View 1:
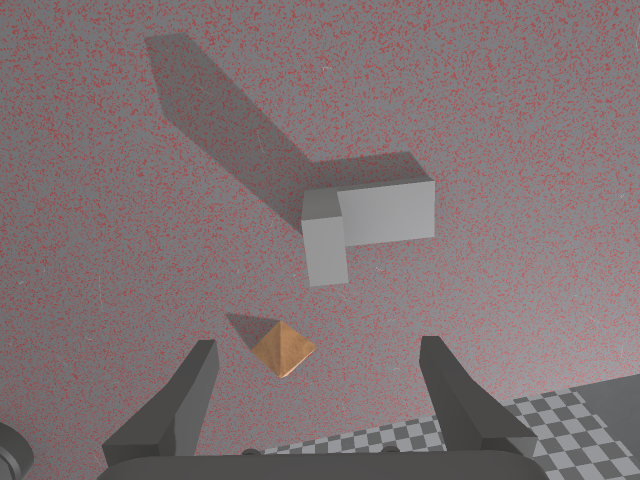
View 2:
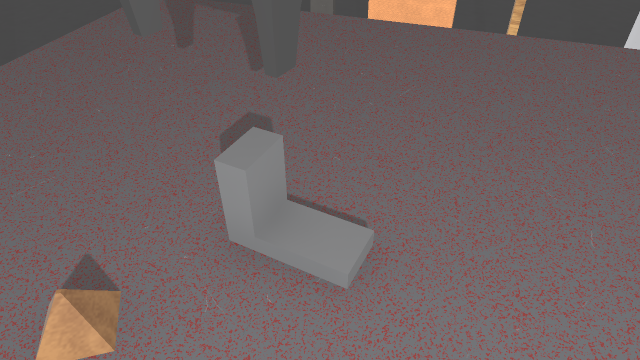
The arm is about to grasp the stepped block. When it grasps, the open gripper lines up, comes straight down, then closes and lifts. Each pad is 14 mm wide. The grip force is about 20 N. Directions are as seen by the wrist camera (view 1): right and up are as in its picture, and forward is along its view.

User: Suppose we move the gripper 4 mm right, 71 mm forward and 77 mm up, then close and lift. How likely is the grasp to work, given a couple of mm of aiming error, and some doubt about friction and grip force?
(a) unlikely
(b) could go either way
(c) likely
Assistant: a
